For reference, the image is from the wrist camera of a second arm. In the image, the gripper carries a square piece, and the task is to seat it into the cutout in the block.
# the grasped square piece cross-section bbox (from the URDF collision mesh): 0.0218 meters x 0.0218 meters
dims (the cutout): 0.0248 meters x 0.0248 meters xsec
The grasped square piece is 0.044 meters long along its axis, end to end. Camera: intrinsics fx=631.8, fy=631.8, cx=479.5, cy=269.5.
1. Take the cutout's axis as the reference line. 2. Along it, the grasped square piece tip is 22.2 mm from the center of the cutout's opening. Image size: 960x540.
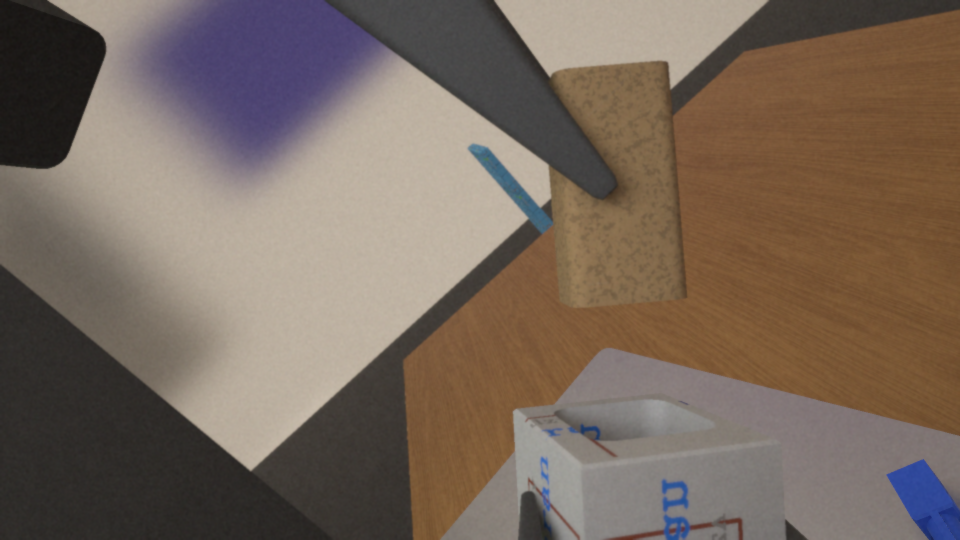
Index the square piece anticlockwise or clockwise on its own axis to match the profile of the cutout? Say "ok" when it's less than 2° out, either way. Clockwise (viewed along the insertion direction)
anticlockwise

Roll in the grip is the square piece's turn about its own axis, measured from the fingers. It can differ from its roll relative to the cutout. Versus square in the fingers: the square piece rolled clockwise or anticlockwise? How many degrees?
anticlockwise, 19°

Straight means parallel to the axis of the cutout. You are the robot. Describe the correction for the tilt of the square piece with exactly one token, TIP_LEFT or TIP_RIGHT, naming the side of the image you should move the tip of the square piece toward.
TIP_LEFT

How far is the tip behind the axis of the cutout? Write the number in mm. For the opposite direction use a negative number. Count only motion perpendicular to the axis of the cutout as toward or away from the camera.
6

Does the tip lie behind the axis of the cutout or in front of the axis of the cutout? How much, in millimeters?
behind, 6 mm

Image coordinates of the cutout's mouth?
[630, 418]

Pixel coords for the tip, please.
[619, 299]

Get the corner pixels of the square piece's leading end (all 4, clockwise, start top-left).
[557, 300], [657, 292], [692, 298], [573, 308]

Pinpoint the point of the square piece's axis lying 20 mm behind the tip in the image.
[611, 199]

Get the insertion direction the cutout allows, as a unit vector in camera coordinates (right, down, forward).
[0.06, 1.00, 0.02]

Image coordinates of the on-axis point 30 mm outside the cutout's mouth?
[622, 261]

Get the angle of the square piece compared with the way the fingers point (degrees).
39°

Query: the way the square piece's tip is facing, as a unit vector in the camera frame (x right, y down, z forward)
[0.09, 1.00, 0.02]

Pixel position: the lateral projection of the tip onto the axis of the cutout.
[624, 302]

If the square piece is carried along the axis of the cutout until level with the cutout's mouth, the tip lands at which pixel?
[624, 409]
